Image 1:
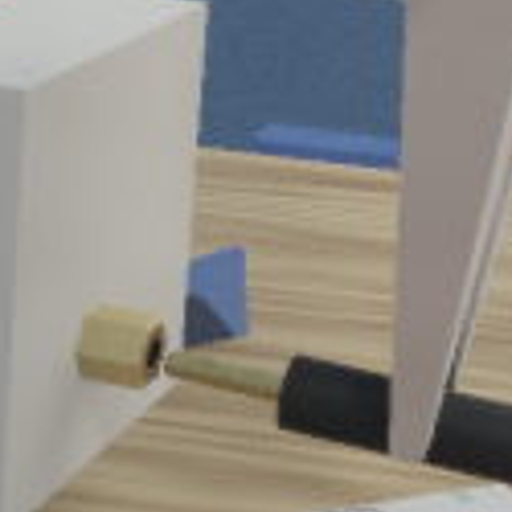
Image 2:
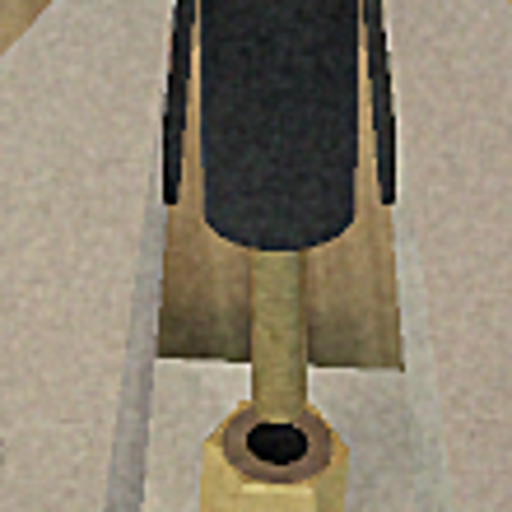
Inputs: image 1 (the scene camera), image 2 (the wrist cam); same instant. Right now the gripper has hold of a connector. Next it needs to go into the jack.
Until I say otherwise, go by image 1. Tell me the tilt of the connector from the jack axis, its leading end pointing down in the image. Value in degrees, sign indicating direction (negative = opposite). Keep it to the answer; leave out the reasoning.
-2

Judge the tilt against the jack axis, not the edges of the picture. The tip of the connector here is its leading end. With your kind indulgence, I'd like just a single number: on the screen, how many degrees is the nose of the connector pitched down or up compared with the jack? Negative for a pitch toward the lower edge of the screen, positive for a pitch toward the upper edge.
+2°

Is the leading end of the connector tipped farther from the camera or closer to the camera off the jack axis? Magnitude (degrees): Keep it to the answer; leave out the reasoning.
Closer, 5°
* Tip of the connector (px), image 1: (167, 362)
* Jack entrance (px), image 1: (154, 353)
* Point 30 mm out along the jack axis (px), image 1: (353, 391)
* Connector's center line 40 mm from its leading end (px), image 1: (436, 427)
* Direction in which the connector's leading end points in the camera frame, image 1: [-0.97, -0.21, 0.11]
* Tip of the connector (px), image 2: (279, 412)
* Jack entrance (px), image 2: (277, 442)
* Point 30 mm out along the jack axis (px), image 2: (306, 111)
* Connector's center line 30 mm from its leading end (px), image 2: (279, 59)
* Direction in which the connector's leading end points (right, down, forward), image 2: [0.00, 0.91, 0.40]
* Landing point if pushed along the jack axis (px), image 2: (277, 433)
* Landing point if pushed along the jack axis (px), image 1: (153, 359)
